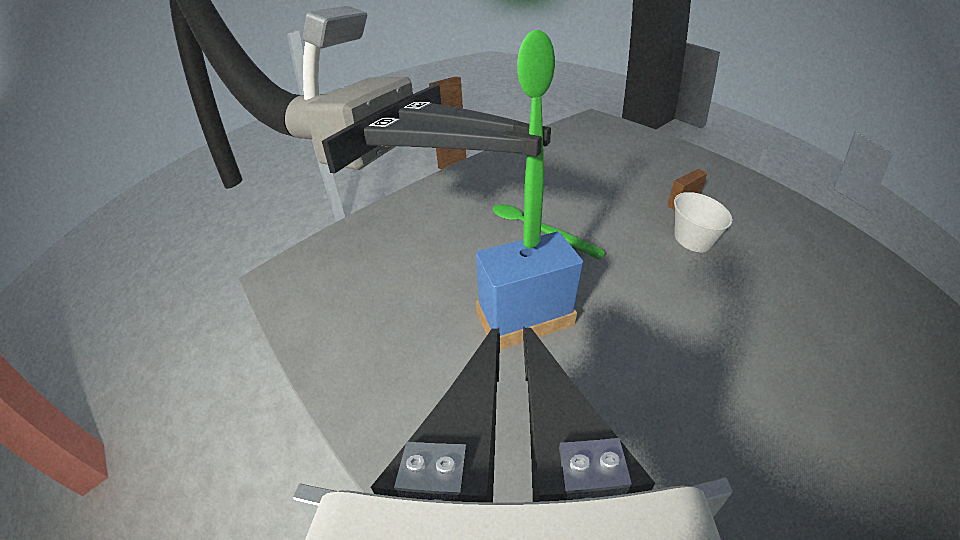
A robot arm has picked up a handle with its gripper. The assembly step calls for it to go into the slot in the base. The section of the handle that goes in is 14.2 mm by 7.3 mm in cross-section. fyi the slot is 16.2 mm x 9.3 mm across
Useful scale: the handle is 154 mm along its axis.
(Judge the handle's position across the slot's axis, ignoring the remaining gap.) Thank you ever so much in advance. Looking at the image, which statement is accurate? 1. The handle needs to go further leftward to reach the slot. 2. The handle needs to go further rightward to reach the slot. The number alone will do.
1
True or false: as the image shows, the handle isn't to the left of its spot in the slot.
True
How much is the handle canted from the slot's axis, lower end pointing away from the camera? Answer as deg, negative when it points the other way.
-0.6
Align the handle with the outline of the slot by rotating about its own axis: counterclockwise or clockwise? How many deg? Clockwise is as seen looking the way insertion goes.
12.5° clockwise
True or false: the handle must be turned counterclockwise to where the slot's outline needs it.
False
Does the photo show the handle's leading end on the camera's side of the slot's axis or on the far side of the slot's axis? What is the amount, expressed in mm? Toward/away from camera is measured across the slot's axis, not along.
2.7 mm to the camera's side
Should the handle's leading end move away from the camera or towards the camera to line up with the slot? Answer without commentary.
Away
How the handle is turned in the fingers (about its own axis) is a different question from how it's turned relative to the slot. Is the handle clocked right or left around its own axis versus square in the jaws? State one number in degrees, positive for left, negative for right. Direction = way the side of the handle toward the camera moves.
31.2
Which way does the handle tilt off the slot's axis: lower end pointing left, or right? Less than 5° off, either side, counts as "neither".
neither
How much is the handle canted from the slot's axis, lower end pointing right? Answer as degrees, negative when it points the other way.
0.3
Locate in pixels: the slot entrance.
[529, 251]
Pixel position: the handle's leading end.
[531, 246]
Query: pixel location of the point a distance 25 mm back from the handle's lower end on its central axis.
[532, 218]
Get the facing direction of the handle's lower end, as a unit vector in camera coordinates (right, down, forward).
[0.05, 0.74, 0.67]
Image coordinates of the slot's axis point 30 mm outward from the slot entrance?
[531, 220]
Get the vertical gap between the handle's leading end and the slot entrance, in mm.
8.1
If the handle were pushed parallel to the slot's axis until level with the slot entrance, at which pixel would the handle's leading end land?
[531, 254]
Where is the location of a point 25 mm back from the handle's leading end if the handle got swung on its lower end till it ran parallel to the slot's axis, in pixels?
[533, 218]
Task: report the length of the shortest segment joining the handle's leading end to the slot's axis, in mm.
3.0
